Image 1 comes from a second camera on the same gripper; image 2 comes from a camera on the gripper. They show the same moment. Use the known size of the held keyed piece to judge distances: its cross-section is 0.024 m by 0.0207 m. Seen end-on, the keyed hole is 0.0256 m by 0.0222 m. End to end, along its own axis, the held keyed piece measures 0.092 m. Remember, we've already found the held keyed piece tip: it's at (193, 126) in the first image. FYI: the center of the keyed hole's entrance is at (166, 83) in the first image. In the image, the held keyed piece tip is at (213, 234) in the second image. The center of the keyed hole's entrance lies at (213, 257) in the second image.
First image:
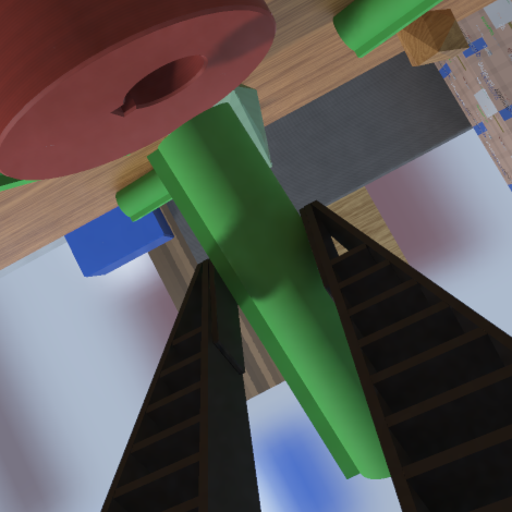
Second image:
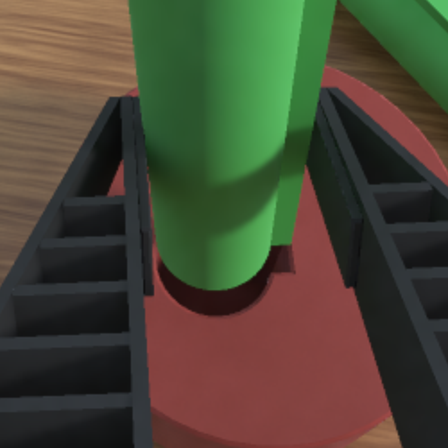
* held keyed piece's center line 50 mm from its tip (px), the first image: (302, 300)
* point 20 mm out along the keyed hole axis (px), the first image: (203, 152)
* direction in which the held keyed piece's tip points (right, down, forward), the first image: [-0.53, -0.85, 0.05]
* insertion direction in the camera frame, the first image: [-0.47, -0.88, 0.11]
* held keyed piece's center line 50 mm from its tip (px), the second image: (214, 93)
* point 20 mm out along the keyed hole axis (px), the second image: (220, 223)
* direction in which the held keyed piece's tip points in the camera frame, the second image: [0.08, 0.54, 0.84]
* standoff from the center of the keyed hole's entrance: 13.0 mm
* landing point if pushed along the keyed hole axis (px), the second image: (209, 256)
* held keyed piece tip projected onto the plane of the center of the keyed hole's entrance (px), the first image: (169, 81)
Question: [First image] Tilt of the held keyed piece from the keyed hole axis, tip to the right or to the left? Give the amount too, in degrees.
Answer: left, 4 degrees
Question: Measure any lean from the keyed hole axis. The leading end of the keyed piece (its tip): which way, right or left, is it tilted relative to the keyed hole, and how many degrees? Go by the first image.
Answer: Left, 4°
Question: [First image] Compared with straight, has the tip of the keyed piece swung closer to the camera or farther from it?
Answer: closer
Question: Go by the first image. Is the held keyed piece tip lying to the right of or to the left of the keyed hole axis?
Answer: right
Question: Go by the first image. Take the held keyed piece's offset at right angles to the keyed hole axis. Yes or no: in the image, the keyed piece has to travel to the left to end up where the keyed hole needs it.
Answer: Yes
